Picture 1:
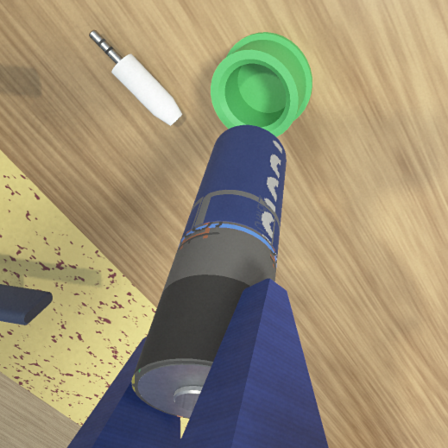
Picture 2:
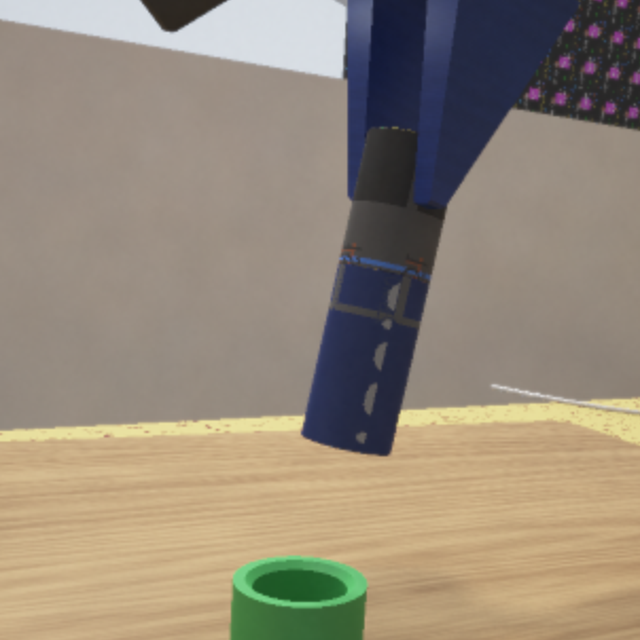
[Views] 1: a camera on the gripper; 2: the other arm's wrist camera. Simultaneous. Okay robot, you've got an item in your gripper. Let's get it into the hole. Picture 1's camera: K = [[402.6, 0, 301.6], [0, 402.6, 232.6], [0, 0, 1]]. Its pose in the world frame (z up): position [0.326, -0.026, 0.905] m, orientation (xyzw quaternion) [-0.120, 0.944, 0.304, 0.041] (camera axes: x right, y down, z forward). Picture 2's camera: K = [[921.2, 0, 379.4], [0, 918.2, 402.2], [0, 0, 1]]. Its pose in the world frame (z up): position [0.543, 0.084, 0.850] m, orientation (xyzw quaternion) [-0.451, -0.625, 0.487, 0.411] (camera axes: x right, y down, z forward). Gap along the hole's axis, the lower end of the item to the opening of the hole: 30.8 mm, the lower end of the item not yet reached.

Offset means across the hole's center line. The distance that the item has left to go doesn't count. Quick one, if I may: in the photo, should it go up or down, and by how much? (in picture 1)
Up, 7.7 mm
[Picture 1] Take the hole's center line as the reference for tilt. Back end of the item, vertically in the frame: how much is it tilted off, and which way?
8°, down
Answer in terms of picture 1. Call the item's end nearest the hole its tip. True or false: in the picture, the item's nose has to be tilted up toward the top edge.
False
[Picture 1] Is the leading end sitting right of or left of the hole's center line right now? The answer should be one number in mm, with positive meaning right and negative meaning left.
6.1
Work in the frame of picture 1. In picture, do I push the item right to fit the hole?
No
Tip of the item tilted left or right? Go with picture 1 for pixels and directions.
Left
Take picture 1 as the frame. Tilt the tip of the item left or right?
Right
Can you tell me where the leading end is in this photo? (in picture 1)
(250, 157)
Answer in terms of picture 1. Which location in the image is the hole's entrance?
(254, 98)
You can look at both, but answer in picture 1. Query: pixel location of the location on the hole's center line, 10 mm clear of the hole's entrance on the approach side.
(246, 107)
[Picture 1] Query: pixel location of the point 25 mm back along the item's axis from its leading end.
(237, 213)
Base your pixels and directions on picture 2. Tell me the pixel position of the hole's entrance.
(300, 579)
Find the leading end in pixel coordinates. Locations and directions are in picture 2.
(345, 445)
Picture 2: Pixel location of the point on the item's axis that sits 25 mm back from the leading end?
(369, 338)
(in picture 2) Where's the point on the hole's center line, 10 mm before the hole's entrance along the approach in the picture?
(303, 538)
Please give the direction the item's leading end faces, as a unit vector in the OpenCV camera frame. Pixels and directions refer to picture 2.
[-0.22, 0.97, 0.06]
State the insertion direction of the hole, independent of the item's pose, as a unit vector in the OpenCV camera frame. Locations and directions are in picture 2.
[-0.07, 0.98, 0.19]
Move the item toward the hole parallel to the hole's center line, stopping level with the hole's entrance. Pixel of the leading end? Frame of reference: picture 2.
(336, 573)
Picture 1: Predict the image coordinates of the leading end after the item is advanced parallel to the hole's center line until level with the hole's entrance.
(272, 121)
